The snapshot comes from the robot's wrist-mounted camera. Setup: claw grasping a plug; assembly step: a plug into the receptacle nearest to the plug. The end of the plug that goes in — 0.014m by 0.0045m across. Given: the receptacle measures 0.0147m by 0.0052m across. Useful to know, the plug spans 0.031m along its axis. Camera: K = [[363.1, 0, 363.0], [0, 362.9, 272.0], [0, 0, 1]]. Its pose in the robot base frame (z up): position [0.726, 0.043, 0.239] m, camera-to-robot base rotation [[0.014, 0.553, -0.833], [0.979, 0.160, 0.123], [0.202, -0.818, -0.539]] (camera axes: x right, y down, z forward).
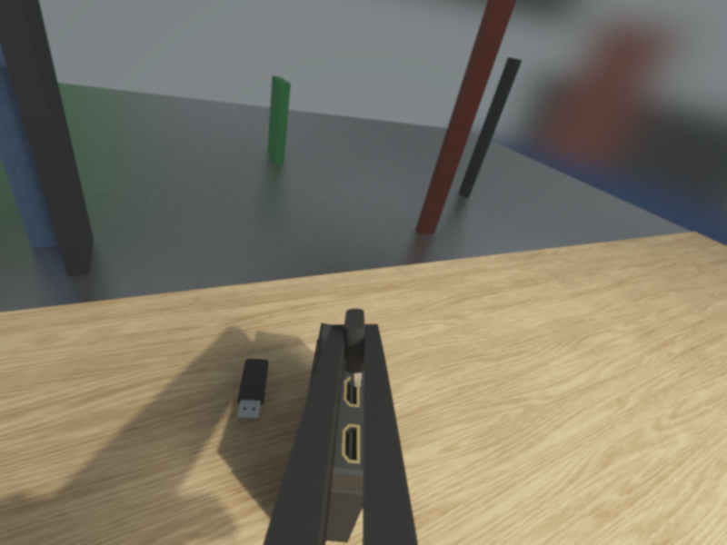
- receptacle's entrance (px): (351, 391)
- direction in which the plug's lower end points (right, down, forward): [0.02, 0.94, 0.35]
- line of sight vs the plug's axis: 53°
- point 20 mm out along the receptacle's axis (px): (360, 362)
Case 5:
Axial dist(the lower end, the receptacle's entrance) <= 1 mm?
no
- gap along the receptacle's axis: 8.5 mm
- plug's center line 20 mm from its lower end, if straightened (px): (365, 346)
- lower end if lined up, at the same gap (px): (355, 379)
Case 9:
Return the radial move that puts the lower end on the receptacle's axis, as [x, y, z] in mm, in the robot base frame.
[1.3, -0.4, 0.0]
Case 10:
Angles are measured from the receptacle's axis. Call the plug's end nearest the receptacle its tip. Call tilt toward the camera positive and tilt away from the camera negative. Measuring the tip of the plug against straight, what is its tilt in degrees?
+10°
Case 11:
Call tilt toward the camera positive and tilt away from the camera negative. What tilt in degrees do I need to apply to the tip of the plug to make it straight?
-10°
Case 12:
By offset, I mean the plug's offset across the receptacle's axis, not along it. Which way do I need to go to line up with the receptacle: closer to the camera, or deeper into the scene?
Closer to the camera.
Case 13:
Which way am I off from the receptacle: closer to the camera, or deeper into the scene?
Deeper into the scene.
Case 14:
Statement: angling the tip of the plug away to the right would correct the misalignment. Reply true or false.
false
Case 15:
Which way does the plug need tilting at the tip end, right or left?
Left
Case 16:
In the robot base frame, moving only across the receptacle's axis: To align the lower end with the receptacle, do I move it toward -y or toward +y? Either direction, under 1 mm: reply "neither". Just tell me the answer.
neither
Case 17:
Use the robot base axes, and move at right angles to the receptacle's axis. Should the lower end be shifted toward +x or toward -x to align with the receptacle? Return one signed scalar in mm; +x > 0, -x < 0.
1.3
